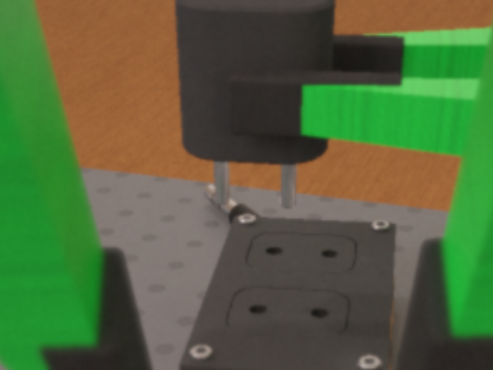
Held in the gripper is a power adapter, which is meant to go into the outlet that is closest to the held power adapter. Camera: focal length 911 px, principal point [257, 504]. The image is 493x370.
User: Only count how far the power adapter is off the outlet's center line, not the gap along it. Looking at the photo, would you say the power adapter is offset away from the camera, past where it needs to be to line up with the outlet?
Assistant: Yes
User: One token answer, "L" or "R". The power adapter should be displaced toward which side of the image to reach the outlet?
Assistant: R
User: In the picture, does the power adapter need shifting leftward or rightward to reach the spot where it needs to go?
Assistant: It needs shifting rightward.
